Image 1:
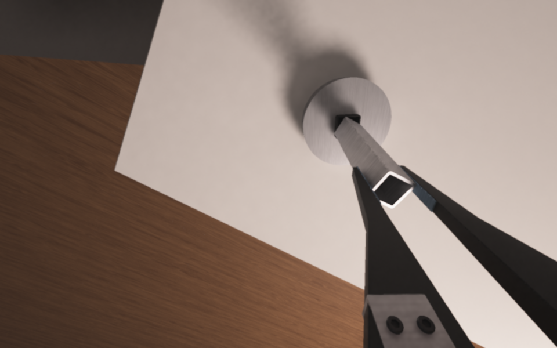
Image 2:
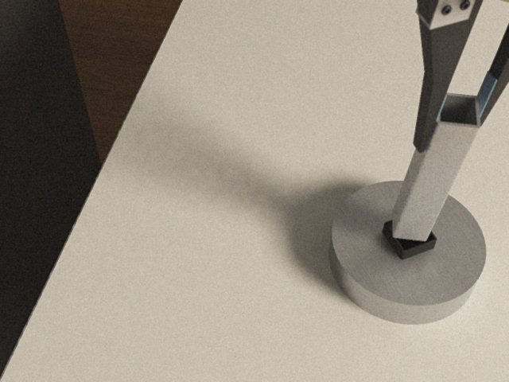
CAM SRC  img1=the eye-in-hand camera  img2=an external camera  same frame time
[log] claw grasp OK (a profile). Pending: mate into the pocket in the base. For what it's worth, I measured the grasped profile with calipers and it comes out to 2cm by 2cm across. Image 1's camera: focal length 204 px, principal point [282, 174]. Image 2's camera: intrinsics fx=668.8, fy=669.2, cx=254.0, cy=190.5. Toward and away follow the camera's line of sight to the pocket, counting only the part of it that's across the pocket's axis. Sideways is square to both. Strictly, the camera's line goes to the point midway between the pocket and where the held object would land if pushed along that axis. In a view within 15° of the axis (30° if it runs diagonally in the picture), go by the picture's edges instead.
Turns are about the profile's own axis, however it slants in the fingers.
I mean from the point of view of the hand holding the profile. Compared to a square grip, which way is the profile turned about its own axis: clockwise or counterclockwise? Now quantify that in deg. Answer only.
clockwise, 30°
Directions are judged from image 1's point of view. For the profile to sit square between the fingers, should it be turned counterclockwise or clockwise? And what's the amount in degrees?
counterclockwise, 30°
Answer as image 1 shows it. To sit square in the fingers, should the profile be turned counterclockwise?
yes
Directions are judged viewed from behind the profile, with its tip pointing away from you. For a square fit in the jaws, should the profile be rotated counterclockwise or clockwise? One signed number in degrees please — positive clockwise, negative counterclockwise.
-30
